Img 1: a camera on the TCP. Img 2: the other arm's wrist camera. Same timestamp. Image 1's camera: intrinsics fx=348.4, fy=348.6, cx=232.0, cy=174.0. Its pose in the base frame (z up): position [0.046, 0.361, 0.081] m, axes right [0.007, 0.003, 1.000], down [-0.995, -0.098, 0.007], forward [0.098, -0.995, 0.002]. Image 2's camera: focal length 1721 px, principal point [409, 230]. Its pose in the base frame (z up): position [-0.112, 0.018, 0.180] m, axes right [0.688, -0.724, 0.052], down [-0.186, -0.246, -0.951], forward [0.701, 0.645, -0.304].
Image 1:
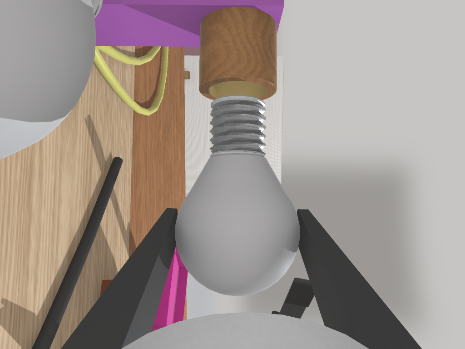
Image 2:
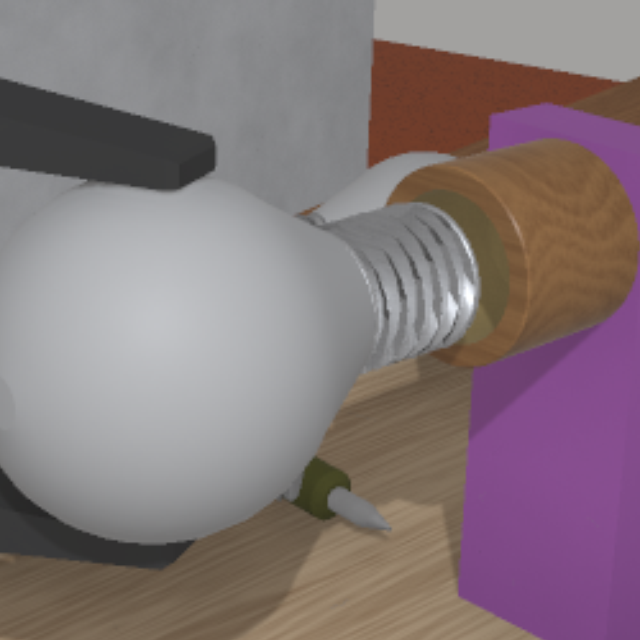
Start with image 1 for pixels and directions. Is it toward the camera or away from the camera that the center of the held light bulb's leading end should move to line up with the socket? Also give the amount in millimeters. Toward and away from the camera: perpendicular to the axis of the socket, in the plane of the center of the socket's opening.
0.0 mm
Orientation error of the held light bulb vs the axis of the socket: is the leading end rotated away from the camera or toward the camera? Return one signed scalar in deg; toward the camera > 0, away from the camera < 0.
0
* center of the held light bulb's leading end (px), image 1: [238, 103]
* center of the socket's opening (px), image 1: [237, 91]
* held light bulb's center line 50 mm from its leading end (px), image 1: [237, 212]
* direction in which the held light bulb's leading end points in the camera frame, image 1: [0.01, -1.00, 0.10]
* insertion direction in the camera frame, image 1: [0.01, -1.00, 0.10]
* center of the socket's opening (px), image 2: [449, 267]
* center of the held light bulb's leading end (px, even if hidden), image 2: [427, 273]
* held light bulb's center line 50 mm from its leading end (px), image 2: [201, 341]
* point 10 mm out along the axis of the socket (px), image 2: [409, 279]
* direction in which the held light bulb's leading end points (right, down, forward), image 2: [0.69, -0.19, 0.70]
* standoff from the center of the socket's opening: 5.5 mm
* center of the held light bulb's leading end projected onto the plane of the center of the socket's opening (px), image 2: [449, 266]
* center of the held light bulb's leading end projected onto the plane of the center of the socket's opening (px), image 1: [238, 91]
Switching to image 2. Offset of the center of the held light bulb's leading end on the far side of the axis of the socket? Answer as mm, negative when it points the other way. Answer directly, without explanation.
-0.1
